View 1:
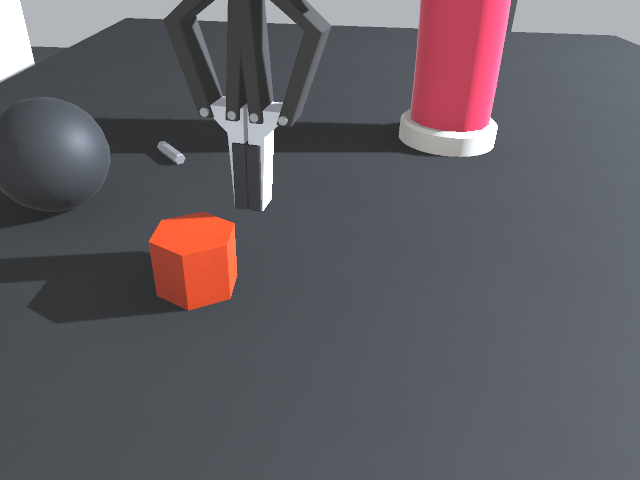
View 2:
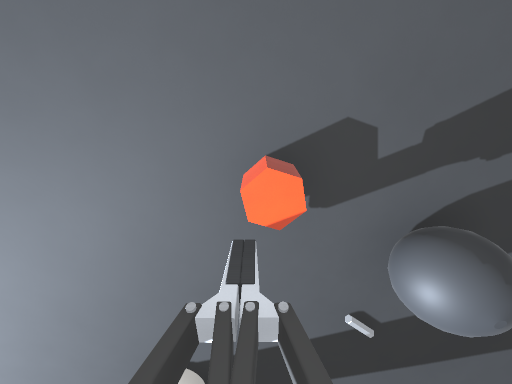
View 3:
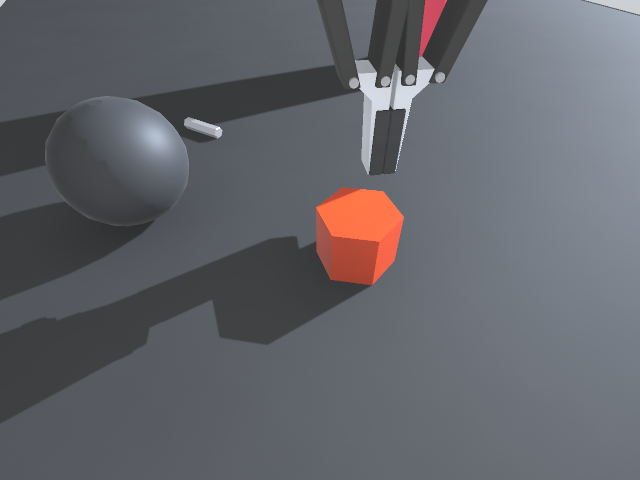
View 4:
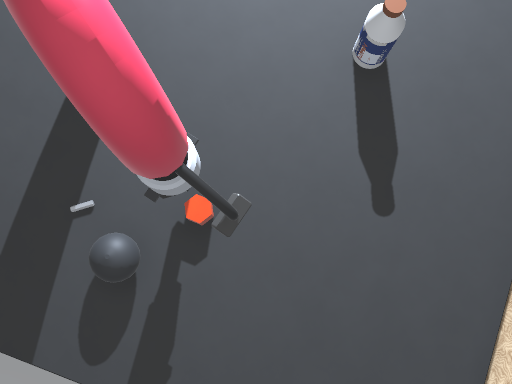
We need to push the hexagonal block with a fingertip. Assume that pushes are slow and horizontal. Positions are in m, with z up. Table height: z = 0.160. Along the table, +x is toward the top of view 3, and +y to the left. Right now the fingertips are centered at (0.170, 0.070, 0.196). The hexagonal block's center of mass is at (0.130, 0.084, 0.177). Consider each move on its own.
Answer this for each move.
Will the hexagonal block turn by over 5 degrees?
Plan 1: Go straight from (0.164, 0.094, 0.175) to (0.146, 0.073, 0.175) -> Yes
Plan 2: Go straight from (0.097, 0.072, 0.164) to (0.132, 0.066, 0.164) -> Yes
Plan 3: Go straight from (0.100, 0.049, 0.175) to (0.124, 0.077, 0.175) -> No
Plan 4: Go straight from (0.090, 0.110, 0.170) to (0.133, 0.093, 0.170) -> Yes
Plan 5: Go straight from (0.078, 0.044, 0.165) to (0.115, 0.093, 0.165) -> Yes
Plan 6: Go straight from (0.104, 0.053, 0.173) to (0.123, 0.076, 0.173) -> No
